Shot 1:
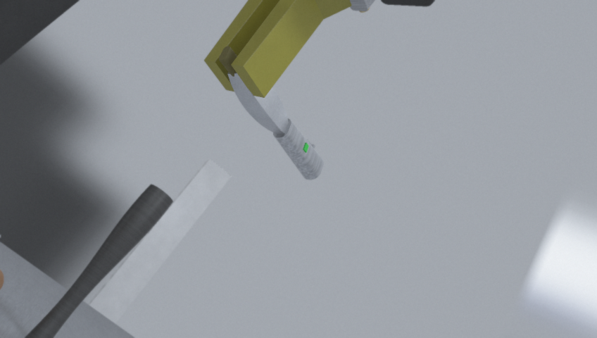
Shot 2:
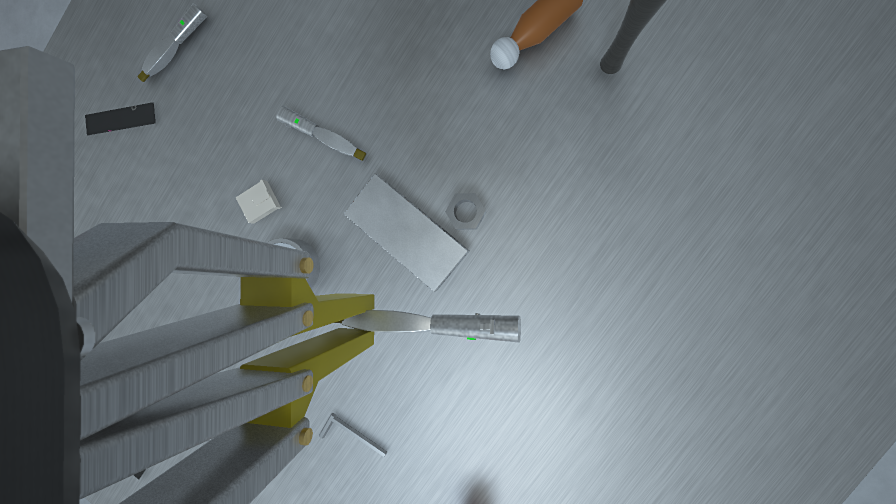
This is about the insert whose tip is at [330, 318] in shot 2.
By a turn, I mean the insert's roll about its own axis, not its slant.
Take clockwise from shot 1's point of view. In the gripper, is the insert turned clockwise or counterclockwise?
counterclockwise

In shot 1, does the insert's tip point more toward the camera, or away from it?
toward

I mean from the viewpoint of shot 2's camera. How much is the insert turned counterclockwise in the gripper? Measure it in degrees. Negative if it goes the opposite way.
-13
